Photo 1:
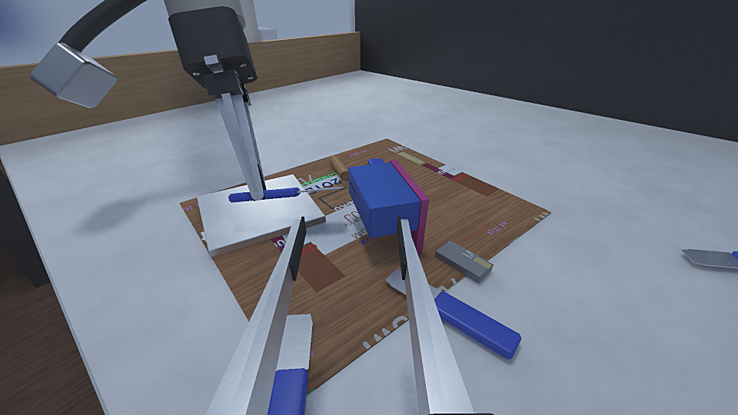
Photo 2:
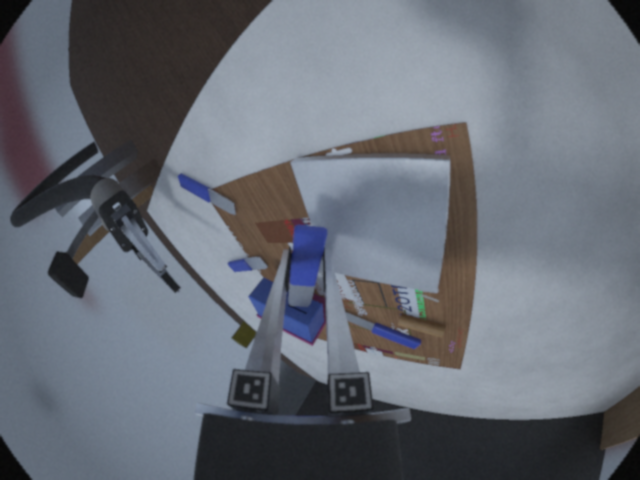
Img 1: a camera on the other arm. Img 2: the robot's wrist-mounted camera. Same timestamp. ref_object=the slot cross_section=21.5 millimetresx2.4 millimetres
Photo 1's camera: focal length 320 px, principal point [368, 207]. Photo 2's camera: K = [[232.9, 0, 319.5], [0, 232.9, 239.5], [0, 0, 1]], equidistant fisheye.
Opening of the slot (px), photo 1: [352, 187]
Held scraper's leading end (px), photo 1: [343, 187]
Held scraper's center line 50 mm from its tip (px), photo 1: [288, 192]
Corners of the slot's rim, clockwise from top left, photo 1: [350, 181], [355, 192], [355, 194], [350, 183]
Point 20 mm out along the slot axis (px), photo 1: [331, 190]
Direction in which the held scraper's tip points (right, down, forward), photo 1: [0.99, -0.10, 0.05]
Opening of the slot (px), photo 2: [297, 309]
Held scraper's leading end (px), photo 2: [298, 305]
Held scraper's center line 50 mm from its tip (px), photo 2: [303, 276]
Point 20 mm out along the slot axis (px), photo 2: [294, 298]
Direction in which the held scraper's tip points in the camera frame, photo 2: [-0.14, 0.68, 0.72]
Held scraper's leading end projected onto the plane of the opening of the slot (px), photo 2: [300, 310]
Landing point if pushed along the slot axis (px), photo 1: [352, 186]

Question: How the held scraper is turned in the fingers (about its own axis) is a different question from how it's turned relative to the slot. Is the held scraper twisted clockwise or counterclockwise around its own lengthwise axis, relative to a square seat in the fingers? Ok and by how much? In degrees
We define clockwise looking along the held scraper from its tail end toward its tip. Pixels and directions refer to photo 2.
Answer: 0°

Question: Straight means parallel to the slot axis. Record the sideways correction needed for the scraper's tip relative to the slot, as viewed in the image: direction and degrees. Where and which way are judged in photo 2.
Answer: Right, 10°

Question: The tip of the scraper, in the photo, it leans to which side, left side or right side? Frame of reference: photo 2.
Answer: left

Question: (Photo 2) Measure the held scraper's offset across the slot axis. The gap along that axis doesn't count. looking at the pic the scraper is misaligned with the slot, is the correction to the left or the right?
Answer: to the left

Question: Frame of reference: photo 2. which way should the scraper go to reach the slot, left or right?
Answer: left

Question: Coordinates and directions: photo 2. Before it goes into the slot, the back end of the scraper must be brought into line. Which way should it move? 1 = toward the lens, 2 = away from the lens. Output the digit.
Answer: 2

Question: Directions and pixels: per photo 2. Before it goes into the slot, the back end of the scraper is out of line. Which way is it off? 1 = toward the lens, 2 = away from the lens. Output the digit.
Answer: 1

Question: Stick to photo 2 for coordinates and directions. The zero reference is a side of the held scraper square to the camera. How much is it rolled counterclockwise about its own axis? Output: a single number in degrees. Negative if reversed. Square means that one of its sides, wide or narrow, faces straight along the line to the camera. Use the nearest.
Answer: +5

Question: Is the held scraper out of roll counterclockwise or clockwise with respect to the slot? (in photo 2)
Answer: Counterclockwise

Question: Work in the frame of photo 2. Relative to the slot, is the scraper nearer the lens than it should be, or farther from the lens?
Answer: Nearer

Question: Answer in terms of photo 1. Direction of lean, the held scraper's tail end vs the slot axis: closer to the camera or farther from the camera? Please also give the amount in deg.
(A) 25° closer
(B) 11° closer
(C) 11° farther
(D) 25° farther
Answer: C

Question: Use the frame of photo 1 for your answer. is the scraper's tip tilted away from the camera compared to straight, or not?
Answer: no
